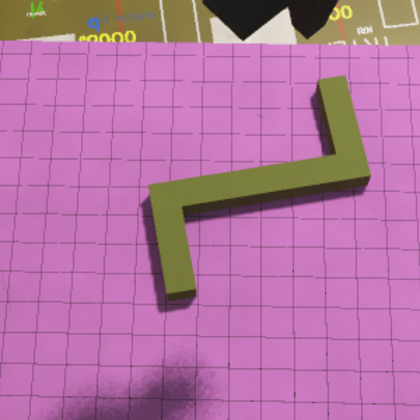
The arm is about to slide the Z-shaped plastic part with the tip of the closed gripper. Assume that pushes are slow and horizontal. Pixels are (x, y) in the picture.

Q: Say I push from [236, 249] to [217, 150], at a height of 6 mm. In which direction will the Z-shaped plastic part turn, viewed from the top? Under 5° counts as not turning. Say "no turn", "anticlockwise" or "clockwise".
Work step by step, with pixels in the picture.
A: In the picture, it goes mostly up.
The center of mass is at [259, 185].
The push's line passes left of the center of mass.
Pushing up, left of the center of mass, turns it clockwise.
Answer: clockwise
